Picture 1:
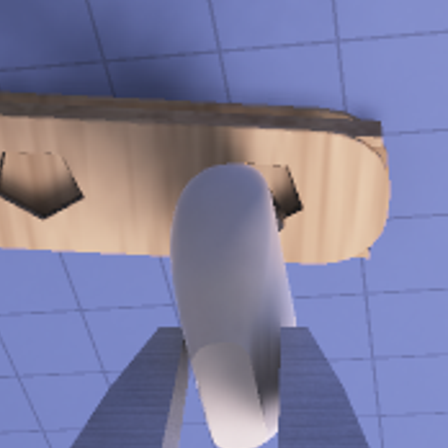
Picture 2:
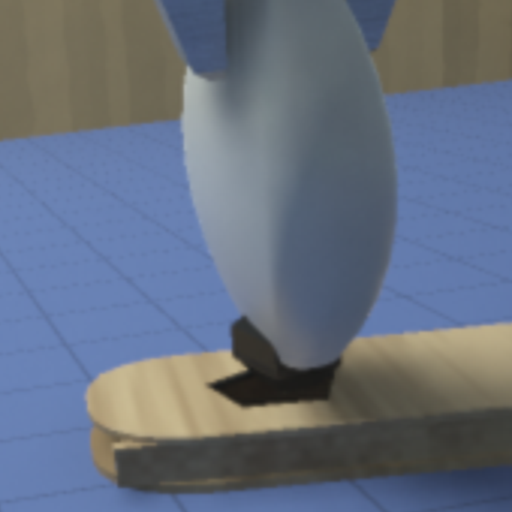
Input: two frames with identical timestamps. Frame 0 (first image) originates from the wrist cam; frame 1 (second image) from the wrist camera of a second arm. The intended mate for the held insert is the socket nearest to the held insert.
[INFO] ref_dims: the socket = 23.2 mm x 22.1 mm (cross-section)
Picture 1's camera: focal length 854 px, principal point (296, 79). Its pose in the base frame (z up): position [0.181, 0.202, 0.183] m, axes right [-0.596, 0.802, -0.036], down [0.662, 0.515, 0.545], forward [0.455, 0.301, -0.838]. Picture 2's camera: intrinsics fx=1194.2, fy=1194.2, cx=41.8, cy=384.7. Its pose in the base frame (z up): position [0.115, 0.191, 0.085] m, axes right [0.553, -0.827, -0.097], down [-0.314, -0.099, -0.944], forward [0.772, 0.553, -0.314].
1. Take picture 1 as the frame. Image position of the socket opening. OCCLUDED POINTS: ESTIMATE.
(257, 195)

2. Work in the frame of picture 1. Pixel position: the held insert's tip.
(245, 197)

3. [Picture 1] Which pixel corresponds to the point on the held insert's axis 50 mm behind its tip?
(236, 318)

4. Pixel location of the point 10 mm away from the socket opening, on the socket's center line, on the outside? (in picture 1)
(254, 221)

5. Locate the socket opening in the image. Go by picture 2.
(274, 385)

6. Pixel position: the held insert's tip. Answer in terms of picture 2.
(291, 377)

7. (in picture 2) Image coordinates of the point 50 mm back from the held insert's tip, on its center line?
(279, 115)

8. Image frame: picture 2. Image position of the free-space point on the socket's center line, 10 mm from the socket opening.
(272, 333)

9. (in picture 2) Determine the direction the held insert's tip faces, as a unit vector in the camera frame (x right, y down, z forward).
[0.14, 0.86, 0.49]

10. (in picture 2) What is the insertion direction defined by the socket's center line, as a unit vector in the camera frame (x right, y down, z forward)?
[0.10, 0.94, 0.31]

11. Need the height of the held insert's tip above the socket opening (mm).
1 mm

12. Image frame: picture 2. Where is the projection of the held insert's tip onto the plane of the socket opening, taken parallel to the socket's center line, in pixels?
(291, 383)

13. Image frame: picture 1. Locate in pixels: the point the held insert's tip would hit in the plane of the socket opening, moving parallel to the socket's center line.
(245, 194)

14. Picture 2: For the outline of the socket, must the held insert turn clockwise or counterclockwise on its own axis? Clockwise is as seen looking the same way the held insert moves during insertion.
clockwise

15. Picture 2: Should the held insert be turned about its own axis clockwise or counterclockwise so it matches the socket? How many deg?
clockwise, 11°

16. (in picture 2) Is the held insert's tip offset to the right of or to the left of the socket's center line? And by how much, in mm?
right, 3 mm

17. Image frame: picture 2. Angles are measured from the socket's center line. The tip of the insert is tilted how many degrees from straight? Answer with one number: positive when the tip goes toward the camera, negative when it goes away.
-11°

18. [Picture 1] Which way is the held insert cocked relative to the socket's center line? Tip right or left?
left
